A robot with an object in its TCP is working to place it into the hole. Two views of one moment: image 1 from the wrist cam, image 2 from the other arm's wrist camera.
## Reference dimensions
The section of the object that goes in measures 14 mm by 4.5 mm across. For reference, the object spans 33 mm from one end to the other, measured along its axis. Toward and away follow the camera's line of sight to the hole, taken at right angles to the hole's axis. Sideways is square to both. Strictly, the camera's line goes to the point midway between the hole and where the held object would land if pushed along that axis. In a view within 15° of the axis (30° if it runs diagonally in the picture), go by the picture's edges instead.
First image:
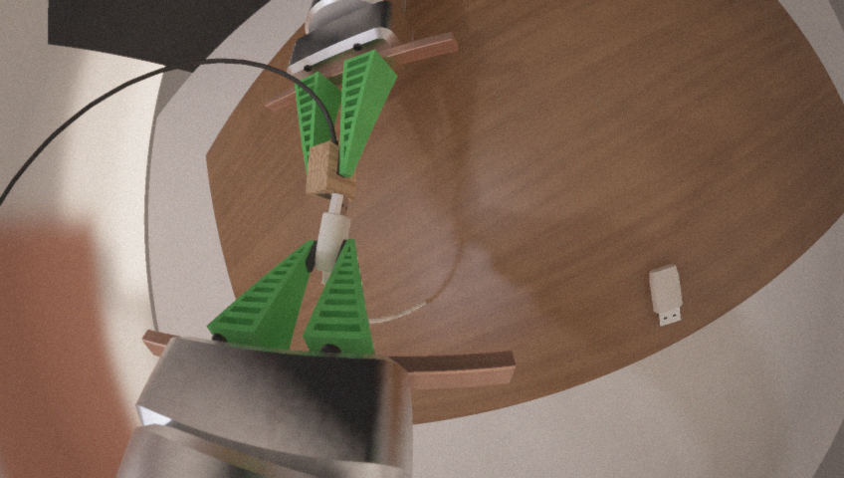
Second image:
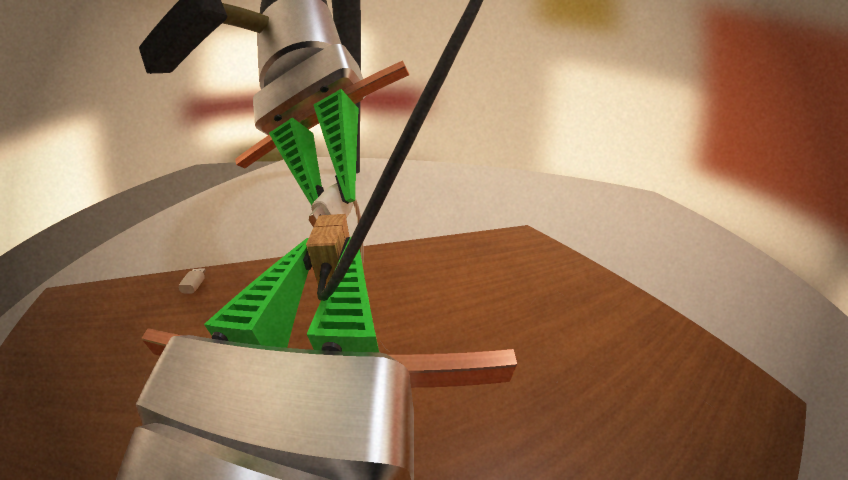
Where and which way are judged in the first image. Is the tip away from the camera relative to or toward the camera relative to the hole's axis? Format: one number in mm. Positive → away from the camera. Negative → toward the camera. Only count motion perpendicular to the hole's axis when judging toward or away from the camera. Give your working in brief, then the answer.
The first image: tip at (341, 196), hole at (330, 197)
The second image: tip at (317, 227), hole at (336, 234)
Let g be the gap along the axis, d the offset away from the first image's camera, and s the offset to the right in the first image
s ≈ 5.0 mm
In the first image it looks -0.6 mm out along the axis: 0.96 g + 0.3 d - 0.01 s = -0.6
In the second image it looks -9.8 mm across the axis (right is positive): 0.9 d - 0.43 s = -9.8
Solving: g = 2.1 mm, d = -8.5 mm
Answer: -8.5
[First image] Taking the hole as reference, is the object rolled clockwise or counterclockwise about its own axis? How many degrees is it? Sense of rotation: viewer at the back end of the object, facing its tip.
23 degrees clockwise
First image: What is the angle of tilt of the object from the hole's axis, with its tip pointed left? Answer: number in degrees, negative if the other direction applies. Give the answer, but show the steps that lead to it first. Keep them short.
Tip at (341, 196)
30 mm back along its center line: (329, 263)
If it were straight, that would be at (340, 264)
The difference has a component of 10.7 px left
At about 2.28 px/mm, that's 10.7 / 2.28 = 4.7 mm
Its back end leans asin(4.7 / 30) = 9° that way, so its tip points right
Answer: -9
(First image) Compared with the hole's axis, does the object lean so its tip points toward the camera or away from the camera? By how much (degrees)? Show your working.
If it were straight, the object would be seen about 73° from end-on
It's seen about 80° from end-on
Its back end leans 80 - 73 = 7° away from the camera, so its tip points toward the camera
Answer: 7 degrees toward
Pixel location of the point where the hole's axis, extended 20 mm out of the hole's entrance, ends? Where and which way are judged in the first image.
(329, 239)
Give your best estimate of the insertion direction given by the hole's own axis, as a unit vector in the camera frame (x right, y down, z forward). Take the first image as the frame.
[-0.02, -0.99, 0.16]
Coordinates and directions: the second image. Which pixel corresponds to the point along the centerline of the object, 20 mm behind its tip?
(333, 207)
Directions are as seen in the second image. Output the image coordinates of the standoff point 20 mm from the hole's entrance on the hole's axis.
(343, 214)
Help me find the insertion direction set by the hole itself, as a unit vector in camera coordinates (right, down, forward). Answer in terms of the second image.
[0.07, 0.56, -0.83]
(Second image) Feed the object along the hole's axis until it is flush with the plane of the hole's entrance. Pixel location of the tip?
(316, 229)
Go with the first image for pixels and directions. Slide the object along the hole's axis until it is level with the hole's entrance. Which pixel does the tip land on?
(342, 192)
